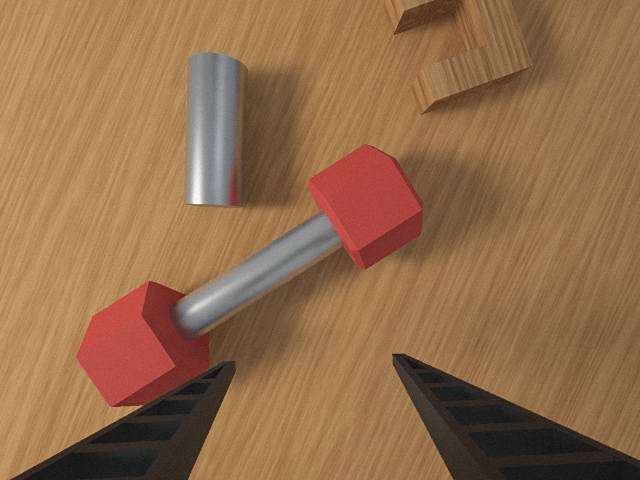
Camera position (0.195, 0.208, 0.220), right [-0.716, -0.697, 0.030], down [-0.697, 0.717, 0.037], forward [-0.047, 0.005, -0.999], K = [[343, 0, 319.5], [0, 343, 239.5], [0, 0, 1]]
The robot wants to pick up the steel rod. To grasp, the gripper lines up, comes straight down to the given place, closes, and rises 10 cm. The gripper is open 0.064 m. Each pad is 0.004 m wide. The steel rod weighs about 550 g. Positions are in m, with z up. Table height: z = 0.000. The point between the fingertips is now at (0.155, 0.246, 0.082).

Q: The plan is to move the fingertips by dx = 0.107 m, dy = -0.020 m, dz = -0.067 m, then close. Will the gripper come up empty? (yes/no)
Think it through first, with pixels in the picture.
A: Open fingertips: (151, 172) and (260, 169)
Their height above the table: 0.015 m
Way in: clear.
The fingers overlap it by 0.018 m from their tips.
Width at the pads: 0.034 m
Once gripped, the pads press on it about 10° from head-on.
Weight: about 550 g
Center of mass: (216, 137), 0.019 m horizontally from the middle of where it's gripped
The pads can hold that.
Answer: no

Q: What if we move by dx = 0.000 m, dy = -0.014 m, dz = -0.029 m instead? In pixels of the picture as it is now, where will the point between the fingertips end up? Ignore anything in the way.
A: (332, 319)

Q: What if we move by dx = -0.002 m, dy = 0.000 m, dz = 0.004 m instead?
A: (319, 371)

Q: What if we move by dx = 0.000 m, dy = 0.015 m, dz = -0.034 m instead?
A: (293, 358)

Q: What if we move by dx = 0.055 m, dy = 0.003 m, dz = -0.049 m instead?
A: (238, 262)

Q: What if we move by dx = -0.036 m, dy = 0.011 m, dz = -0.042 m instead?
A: (347, 392)

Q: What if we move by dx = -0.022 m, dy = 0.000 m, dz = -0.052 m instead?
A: (341, 352)

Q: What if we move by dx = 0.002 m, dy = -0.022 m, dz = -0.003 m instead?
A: (347, 319)

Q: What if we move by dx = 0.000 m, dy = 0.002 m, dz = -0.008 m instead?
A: (311, 358)
